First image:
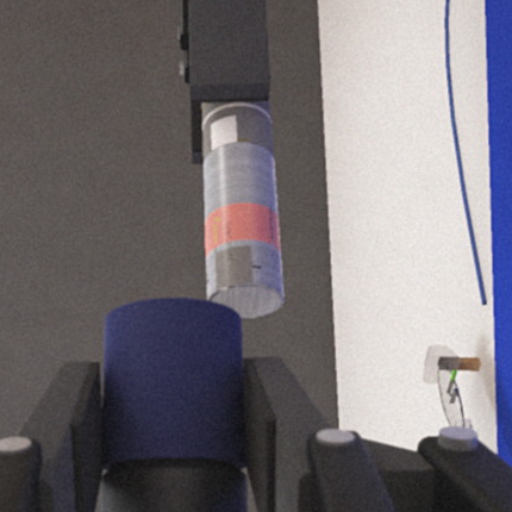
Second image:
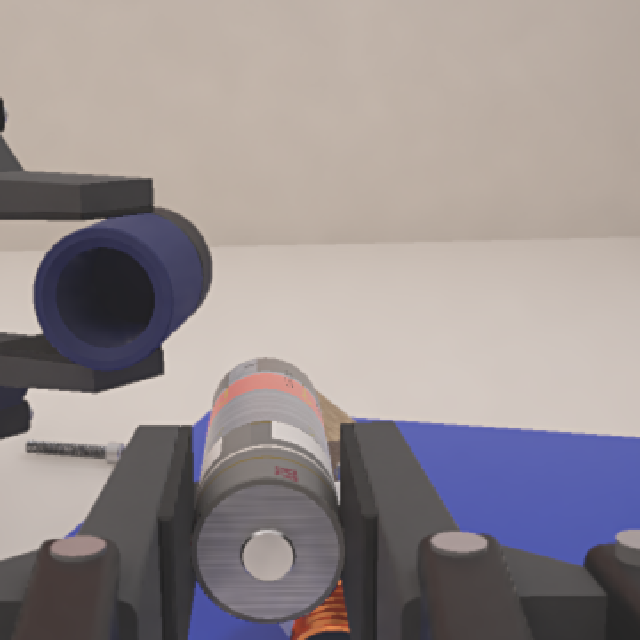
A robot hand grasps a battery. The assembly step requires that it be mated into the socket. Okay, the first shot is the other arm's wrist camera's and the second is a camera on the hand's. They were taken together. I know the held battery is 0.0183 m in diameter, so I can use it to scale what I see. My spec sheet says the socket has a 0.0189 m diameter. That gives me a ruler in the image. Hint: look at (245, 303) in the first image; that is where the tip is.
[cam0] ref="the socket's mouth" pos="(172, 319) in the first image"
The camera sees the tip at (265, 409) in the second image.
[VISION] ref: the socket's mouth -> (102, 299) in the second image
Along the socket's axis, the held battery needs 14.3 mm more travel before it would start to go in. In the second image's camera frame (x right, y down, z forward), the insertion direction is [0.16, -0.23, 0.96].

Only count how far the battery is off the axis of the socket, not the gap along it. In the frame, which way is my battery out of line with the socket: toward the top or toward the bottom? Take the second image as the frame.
bottom
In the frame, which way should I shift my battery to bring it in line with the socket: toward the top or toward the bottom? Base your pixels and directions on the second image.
top
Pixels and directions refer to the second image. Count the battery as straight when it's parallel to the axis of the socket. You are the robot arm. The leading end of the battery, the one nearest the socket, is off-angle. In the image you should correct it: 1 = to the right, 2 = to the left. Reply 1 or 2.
1
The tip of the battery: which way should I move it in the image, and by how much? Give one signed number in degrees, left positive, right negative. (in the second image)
-8°
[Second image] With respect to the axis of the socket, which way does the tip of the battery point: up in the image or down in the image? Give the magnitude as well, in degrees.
0 deg
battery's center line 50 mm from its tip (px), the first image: (237, 134)
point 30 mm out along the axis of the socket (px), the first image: (171, 181)
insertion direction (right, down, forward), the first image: [0.01, 0.96, -0.29]
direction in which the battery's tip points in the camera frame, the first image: [0.00, 0.91, -0.42]
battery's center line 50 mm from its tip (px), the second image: (267, 509)
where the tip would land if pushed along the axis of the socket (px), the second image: (275, 389)
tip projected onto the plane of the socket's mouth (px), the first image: (247, 360)
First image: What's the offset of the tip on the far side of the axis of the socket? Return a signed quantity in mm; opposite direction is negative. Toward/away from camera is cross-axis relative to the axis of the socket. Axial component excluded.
+32.1
